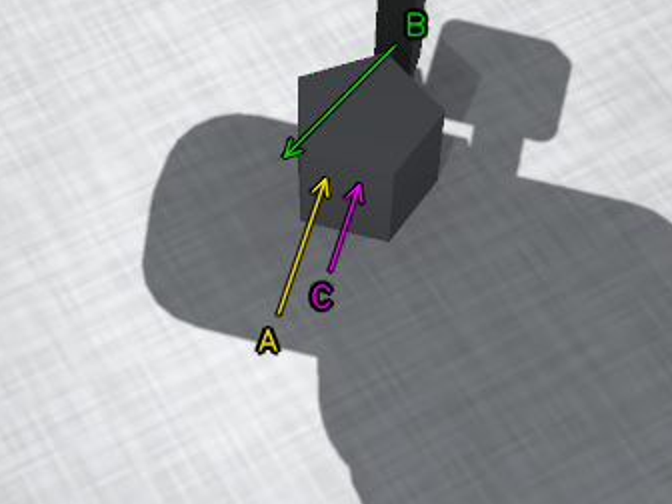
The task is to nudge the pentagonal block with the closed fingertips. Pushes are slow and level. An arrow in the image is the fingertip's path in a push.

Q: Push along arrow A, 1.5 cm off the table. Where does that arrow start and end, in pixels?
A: From (278, 313) to (325, 179)

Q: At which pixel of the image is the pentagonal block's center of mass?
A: (362, 148)

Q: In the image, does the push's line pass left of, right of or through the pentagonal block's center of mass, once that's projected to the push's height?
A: Left of it

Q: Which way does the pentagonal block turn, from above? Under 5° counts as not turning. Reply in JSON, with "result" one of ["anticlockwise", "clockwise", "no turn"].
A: {"result": "clockwise"}
